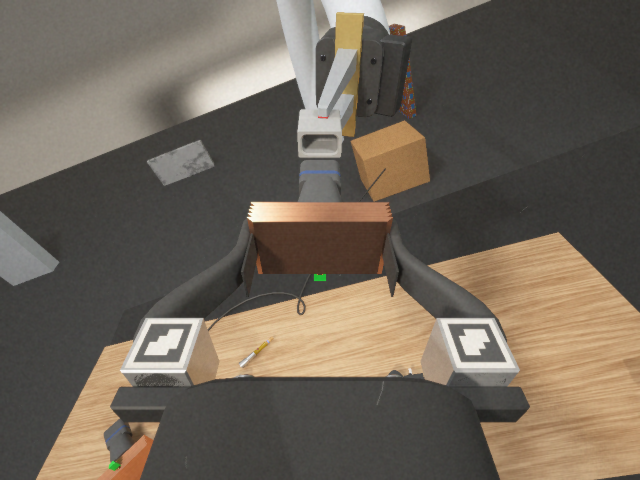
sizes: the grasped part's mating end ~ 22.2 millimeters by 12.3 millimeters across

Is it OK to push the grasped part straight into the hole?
Yes. It's lined up and straight, so slide it straight in.
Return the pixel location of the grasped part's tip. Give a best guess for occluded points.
[319, 169]
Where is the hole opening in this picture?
[319, 144]
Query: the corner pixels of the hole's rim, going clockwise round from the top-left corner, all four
[301, 135], [337, 135], [337, 153], [302, 153]
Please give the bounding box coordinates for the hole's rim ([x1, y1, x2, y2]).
[301, 135, 337, 153]
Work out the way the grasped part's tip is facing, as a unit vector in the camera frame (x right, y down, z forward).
[0.00, -0.70, 0.72]
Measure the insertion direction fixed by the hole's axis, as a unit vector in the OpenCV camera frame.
[0.00, -0.70, 0.72]
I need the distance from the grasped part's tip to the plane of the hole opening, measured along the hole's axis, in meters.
0.0286
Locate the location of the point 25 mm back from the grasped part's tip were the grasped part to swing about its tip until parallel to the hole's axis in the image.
[319, 195]
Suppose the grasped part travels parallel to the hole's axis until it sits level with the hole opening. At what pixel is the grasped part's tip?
[319, 144]
